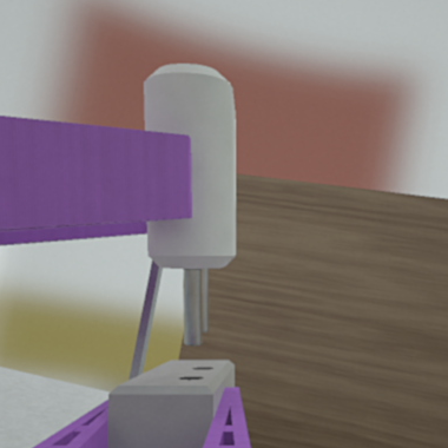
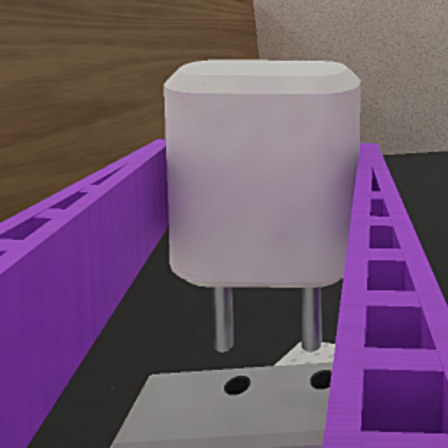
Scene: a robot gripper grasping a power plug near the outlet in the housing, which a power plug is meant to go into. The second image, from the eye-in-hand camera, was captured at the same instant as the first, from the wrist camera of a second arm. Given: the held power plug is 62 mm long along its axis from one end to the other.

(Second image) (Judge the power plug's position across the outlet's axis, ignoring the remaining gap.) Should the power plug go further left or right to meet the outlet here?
right
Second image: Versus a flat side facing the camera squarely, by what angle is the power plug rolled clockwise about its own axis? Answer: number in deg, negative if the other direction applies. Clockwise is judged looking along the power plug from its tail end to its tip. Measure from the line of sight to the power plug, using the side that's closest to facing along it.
9
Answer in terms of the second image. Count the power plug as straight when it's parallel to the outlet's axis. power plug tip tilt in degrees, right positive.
-6
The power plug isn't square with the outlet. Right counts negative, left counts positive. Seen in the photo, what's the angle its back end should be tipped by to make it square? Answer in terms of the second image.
6°
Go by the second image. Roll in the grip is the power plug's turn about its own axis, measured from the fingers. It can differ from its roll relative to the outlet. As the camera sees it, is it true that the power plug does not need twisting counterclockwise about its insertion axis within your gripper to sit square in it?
Yes
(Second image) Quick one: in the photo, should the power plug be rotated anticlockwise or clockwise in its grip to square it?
It should be rotated clockwise in its grip.
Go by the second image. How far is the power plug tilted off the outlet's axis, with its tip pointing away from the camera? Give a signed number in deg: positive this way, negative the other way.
2
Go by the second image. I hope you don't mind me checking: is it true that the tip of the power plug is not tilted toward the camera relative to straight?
Yes
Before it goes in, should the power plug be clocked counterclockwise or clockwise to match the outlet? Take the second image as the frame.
clockwise
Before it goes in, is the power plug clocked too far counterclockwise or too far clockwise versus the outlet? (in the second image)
counterclockwise
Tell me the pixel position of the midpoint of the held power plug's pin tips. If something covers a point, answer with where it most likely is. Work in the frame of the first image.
[197, 337]
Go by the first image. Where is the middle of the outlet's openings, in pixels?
[197, 372]
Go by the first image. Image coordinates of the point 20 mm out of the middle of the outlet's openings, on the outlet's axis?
[198, 294]
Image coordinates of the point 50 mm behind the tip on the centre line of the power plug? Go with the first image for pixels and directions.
[194, 139]
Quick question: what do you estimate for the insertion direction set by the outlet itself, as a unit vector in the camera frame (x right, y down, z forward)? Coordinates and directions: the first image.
[0.00, 1.00, -0.04]
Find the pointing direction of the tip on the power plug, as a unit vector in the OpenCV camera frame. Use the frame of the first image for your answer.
[0.00, 1.00, 0.08]
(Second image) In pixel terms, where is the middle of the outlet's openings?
[280, 382]
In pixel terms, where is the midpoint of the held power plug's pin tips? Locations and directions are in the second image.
[267, 346]
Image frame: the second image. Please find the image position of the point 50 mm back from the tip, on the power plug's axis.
[264, 123]
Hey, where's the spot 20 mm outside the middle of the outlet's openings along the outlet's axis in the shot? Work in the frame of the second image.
[268, 297]
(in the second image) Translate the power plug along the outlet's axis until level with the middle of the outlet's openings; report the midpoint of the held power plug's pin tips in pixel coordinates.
[272, 383]
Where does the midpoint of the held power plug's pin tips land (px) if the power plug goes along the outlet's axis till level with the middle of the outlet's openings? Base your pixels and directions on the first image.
[197, 372]
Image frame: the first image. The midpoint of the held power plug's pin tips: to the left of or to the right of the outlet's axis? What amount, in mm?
0 mm
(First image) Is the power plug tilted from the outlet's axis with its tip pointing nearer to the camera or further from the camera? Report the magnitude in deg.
further, 7 deg
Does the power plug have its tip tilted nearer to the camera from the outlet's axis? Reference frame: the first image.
no
